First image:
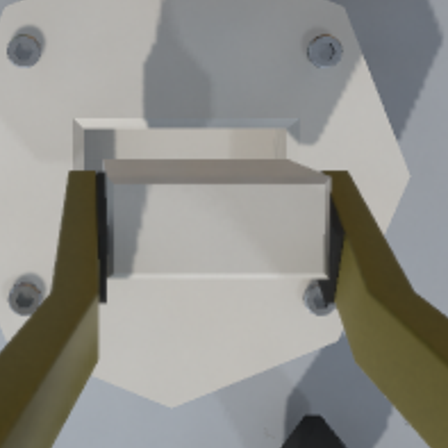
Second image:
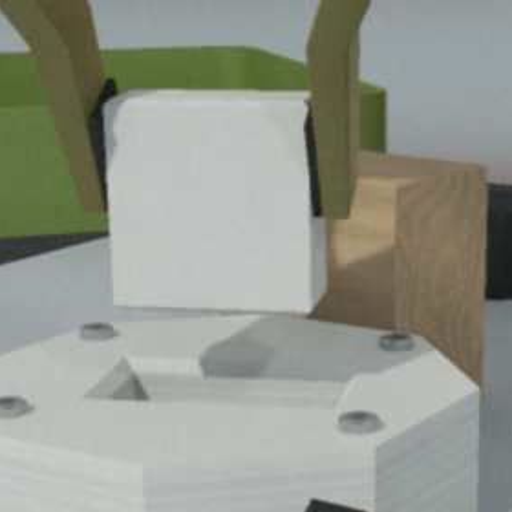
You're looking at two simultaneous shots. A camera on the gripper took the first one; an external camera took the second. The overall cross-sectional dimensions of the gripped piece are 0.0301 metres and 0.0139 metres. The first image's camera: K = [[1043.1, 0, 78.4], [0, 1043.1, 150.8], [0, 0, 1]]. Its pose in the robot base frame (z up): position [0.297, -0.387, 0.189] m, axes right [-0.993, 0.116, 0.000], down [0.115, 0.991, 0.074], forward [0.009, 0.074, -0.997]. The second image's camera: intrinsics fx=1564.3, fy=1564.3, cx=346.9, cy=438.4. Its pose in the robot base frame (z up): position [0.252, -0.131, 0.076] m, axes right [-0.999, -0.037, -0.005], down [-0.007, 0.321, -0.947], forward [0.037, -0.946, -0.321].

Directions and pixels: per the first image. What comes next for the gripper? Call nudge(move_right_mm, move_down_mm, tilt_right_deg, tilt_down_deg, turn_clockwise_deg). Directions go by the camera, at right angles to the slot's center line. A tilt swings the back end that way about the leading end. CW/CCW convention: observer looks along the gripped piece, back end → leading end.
nudge(0.1, -1.1, 0, 0, 0)
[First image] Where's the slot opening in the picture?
(186, 185)
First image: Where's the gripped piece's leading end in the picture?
(193, 200)
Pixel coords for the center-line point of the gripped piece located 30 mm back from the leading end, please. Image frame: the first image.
(217, 227)
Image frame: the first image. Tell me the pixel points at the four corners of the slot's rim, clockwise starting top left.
(84, 129), (288, 129), (287, 240), (84, 240)
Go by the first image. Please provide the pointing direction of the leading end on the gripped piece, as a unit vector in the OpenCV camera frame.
[0.00, -0.07, 1.00]
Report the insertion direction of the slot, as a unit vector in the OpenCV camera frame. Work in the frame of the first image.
[0.00, -0.07, 1.00]
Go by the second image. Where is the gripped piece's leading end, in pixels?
(222, 303)
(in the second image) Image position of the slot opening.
(226, 381)
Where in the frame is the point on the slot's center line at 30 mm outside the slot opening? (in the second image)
(220, 190)
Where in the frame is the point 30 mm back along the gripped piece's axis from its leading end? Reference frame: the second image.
(215, 104)
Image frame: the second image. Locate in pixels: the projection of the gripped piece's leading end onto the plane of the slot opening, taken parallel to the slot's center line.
(224, 383)
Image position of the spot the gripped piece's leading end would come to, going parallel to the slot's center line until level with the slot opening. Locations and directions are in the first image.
(185, 191)
